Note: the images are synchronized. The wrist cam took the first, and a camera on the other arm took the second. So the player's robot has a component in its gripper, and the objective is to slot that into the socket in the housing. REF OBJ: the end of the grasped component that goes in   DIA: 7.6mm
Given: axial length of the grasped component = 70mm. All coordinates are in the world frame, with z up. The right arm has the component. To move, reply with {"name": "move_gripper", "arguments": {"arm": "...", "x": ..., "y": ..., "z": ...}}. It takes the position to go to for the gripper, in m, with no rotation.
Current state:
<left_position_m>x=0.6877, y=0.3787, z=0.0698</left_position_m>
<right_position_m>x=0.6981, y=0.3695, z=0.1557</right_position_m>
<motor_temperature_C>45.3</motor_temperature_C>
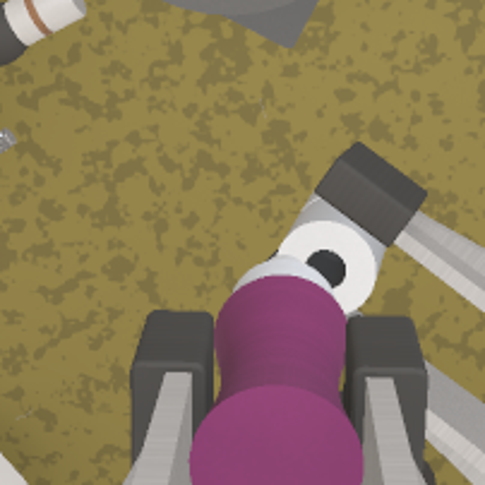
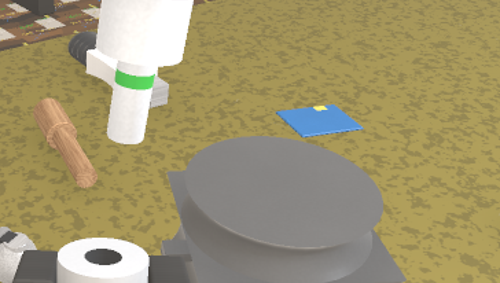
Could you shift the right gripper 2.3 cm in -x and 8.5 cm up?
{"name": "move_gripper", "arguments": {"arm": "right", "x": 0.6751, "y": 0.3695, "z": 0.2407}}
